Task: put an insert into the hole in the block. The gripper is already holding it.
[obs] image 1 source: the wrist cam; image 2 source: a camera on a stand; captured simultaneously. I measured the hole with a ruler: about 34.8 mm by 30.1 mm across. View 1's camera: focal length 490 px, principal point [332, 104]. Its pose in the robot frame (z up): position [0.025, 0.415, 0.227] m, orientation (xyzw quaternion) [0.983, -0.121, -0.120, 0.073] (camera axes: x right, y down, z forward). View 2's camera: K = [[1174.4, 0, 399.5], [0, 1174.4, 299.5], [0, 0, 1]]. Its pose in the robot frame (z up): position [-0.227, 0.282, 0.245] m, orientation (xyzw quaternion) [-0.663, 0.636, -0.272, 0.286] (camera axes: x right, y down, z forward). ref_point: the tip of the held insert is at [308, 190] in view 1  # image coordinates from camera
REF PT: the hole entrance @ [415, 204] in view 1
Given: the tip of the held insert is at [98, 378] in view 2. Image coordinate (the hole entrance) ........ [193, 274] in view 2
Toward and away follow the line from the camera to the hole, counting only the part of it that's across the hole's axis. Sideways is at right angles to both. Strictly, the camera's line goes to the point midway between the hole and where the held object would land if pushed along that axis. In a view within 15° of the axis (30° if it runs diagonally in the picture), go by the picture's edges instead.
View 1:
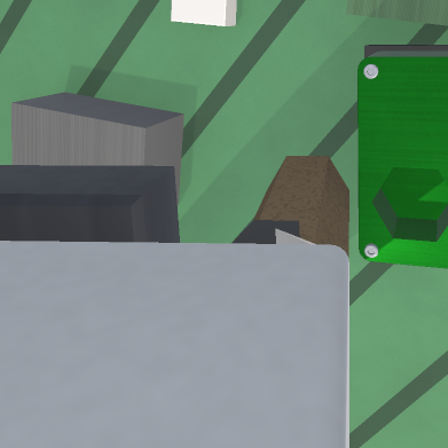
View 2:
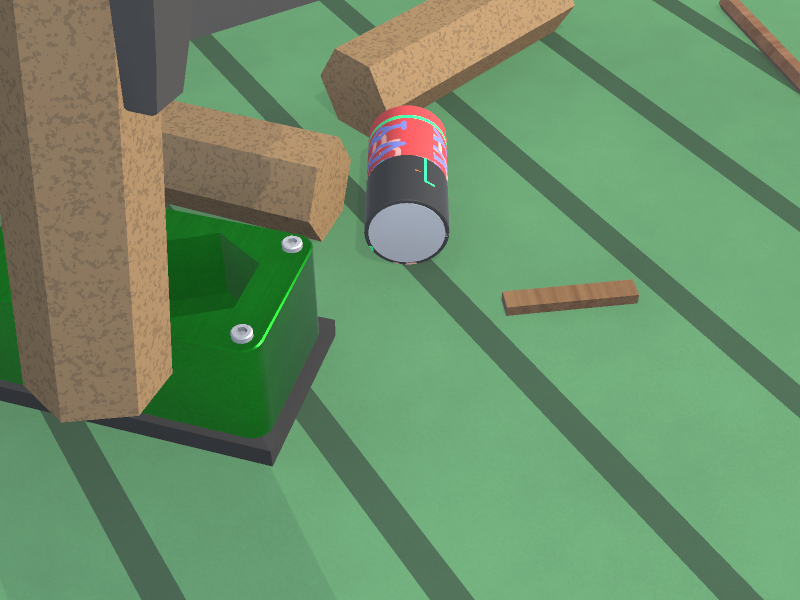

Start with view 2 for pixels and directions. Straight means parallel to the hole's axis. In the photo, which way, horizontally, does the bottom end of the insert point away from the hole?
Left
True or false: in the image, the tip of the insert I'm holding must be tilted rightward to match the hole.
True
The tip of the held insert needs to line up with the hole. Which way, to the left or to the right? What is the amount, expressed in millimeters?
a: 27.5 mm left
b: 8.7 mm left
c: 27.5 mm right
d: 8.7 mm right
c
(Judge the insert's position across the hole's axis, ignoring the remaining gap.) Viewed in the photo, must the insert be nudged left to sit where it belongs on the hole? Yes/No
No
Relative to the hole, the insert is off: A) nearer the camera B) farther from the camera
A
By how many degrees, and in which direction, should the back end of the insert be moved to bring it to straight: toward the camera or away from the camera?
8°, toward the camera
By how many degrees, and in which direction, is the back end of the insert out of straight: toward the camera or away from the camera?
8°, away from the camera
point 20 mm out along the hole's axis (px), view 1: [411, 225]
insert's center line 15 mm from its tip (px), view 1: [304, 205]
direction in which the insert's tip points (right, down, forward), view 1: [0.04, -0.20, 0.98]
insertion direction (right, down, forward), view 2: [0.00, 0.73, 0.69]
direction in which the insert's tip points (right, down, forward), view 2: [-0.07, 0.83, 0.56]
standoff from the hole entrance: 3.2 mm
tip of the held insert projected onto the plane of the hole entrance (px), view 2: [101, 387]
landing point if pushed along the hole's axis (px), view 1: [310, 187]
